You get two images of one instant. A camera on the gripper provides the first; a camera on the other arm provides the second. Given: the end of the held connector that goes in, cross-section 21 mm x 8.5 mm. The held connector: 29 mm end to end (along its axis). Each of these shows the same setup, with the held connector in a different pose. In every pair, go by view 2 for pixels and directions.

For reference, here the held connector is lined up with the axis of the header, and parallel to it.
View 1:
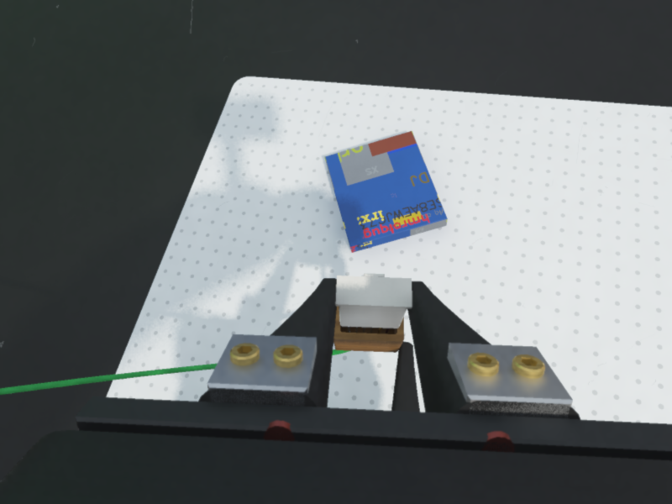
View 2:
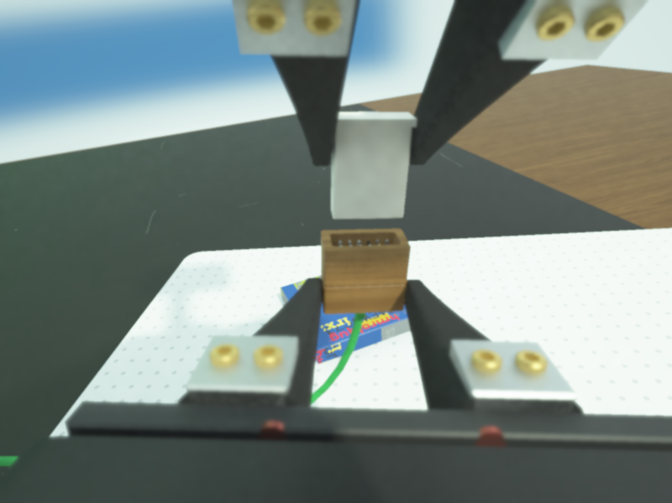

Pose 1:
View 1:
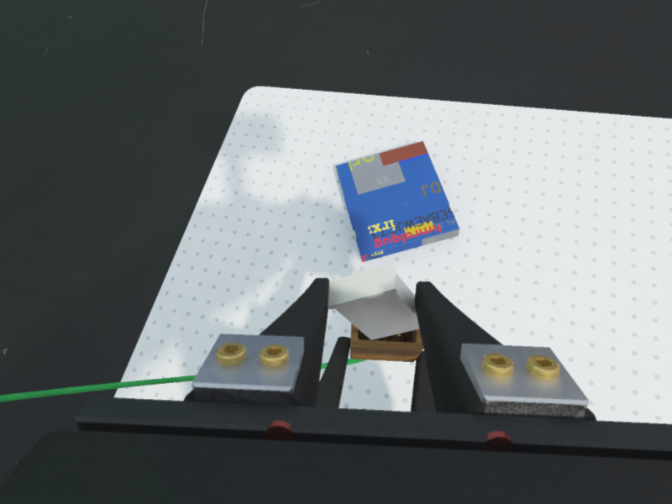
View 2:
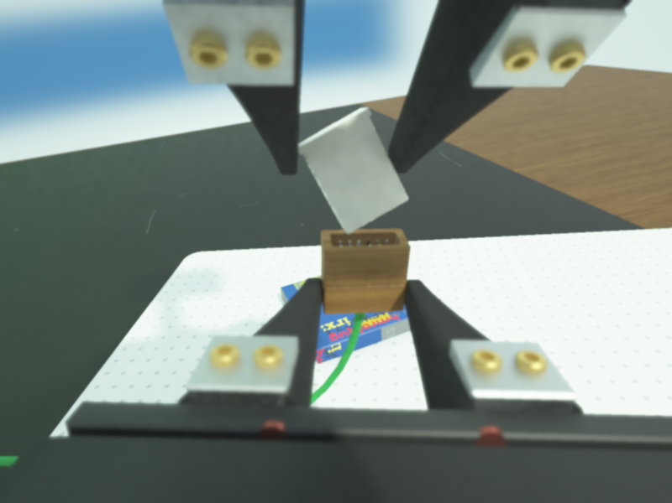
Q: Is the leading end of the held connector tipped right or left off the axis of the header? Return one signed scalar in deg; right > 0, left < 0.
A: 29.7

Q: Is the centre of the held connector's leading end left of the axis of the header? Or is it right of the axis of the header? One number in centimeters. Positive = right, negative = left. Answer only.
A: 0.27

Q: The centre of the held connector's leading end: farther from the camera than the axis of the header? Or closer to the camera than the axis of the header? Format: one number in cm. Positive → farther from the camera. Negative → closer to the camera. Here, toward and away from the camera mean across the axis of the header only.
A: 0.07

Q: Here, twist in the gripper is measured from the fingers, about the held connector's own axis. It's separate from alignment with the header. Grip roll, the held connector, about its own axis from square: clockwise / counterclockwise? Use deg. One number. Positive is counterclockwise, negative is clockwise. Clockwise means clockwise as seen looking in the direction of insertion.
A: 3.5

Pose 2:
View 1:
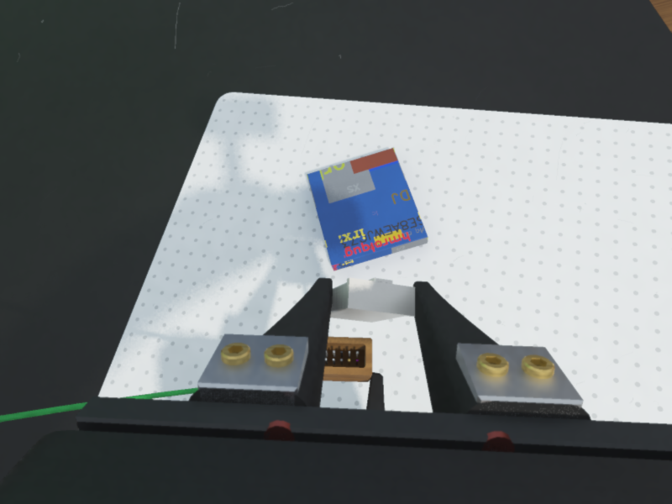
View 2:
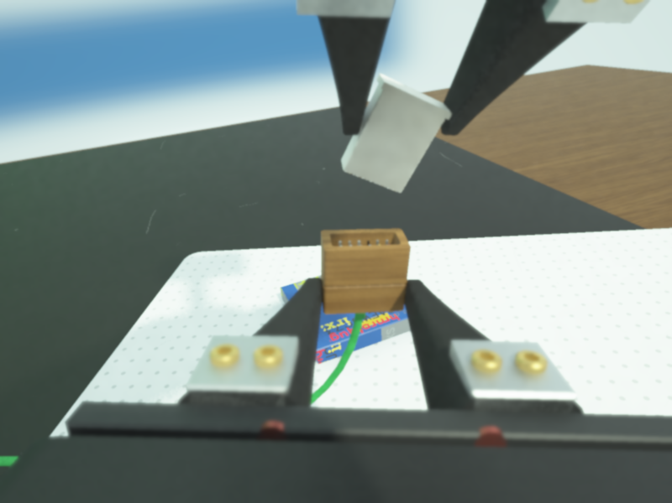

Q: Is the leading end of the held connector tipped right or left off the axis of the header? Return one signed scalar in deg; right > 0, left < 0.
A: -23.4

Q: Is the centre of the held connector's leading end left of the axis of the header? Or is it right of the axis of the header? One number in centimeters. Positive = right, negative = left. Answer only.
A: 0.07

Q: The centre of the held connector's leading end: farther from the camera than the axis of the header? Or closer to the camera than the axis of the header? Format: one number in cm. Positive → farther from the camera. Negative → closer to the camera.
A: 1.46

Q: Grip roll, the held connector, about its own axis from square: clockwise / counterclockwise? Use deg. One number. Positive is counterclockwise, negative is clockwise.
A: -1.6

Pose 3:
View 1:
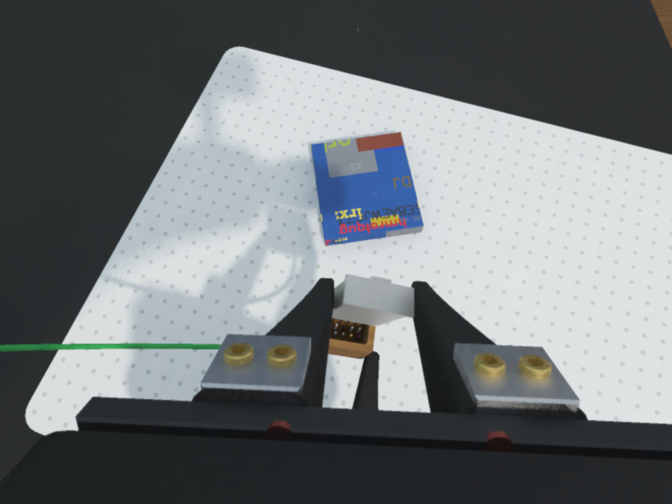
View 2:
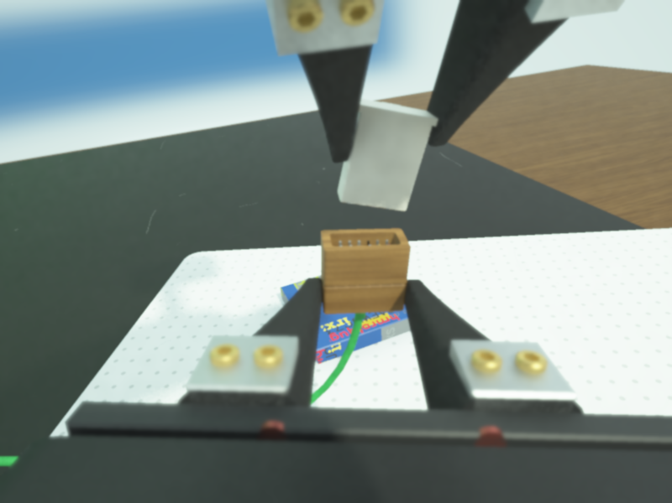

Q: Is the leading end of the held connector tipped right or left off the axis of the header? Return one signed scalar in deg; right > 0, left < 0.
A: -10.2

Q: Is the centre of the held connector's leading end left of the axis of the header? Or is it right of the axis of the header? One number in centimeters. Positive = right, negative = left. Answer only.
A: 0.13

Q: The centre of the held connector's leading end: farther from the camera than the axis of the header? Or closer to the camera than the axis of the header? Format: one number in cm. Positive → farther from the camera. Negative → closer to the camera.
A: 0.56

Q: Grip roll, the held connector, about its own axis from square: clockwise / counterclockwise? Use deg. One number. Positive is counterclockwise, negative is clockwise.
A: -5.8
